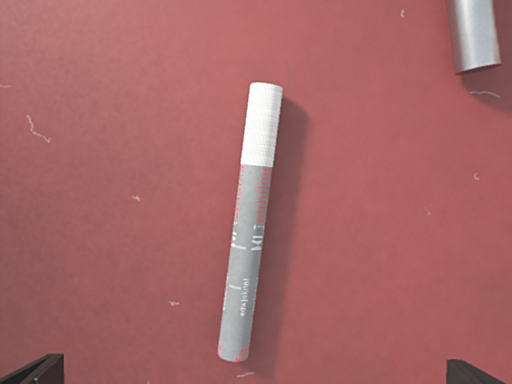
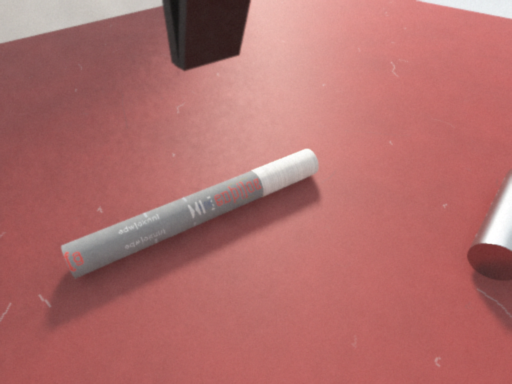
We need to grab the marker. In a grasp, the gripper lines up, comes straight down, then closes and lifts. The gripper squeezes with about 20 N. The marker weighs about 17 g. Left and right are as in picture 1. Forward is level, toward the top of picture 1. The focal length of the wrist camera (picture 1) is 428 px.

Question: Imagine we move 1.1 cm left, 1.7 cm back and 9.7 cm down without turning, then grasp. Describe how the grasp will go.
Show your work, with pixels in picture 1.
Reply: Open fingertips: (129, 315) and (339, 318)
Their height above the table: 1.4 cm
Way in: clear.
The fingers overlap it by 0.2 cm from their tips.
They meet a corner or a slope.
That's too steep for friction to hold.
Answer: It slips out of the fingers as they lift.
